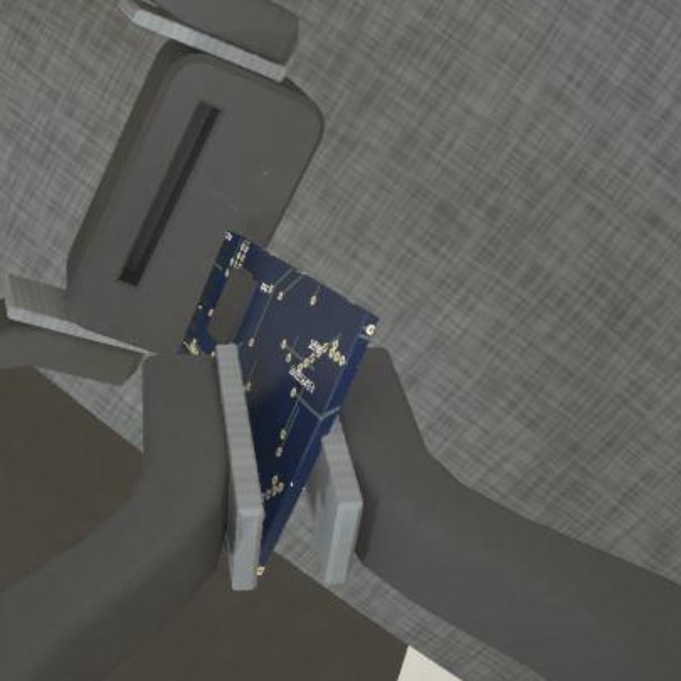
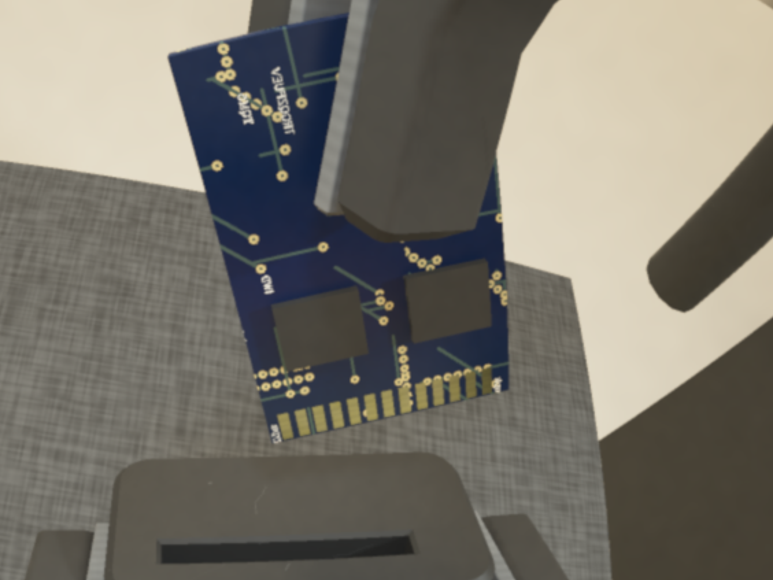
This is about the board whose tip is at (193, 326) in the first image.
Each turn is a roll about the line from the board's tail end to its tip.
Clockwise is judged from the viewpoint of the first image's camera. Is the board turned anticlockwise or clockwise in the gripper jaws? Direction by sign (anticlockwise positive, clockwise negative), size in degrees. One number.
-23
